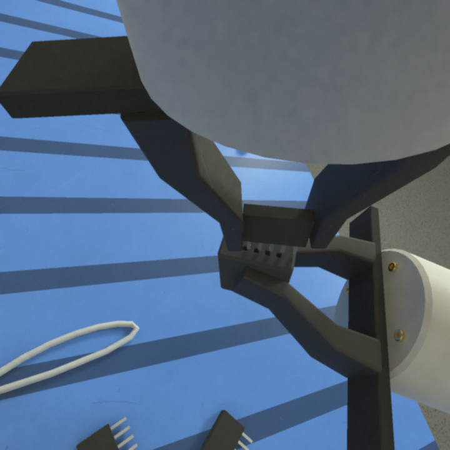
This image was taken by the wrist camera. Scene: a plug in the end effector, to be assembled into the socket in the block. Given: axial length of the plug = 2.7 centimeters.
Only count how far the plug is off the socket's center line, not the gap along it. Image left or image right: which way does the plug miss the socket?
Image right
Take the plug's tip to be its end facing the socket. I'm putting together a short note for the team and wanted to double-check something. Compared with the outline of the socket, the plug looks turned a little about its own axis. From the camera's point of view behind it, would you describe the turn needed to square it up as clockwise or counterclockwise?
Clockwise
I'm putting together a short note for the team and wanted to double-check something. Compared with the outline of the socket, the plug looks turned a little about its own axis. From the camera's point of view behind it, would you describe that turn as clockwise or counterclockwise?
Counterclockwise
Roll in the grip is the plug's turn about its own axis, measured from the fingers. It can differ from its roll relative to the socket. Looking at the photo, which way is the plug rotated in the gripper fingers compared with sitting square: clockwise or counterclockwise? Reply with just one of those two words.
clockwise
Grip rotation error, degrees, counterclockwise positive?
-8°
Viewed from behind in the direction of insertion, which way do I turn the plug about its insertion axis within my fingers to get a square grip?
Anticlockwise
